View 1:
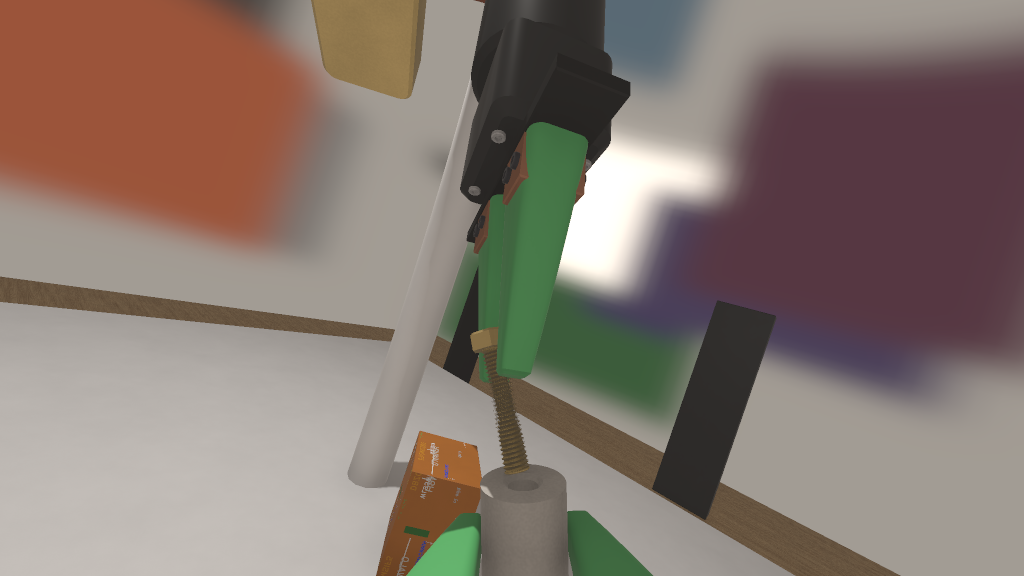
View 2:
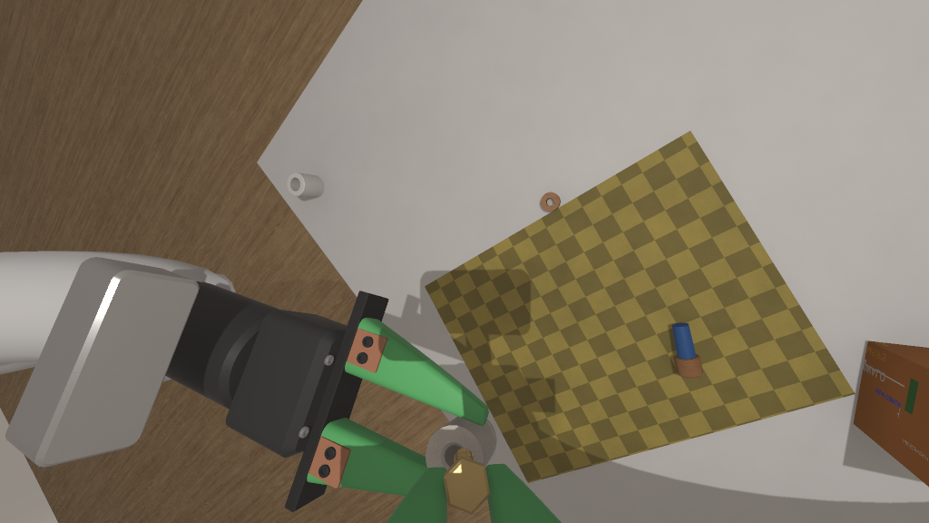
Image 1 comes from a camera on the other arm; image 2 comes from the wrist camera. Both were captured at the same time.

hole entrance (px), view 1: (523, 481)
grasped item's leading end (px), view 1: (517, 471)
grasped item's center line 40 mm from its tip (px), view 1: (491, 338)
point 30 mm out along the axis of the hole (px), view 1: (520, 375)
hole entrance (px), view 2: (453, 457)
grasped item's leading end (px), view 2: (463, 458)
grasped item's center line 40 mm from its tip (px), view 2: (466, 484)
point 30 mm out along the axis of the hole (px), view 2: (428, 484)
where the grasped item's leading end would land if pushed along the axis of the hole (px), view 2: (464, 457)
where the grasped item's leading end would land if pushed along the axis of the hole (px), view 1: (517, 475)
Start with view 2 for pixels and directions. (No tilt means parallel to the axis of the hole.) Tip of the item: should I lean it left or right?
Right.
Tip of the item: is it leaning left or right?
Left.
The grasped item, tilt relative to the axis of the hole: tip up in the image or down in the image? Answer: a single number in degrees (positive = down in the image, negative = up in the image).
6
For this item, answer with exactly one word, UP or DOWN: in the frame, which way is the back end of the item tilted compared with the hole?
UP
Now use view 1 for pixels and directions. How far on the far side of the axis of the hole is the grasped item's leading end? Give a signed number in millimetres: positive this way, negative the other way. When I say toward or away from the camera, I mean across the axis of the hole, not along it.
4.2
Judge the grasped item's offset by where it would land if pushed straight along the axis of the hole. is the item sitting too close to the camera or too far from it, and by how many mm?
too far from the camera, 4.2 mm
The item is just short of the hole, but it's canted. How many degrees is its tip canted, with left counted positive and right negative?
-11°
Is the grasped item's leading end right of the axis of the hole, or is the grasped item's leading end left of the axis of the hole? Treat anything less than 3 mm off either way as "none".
none
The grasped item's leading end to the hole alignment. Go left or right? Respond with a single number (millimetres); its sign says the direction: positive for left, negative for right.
-1.6
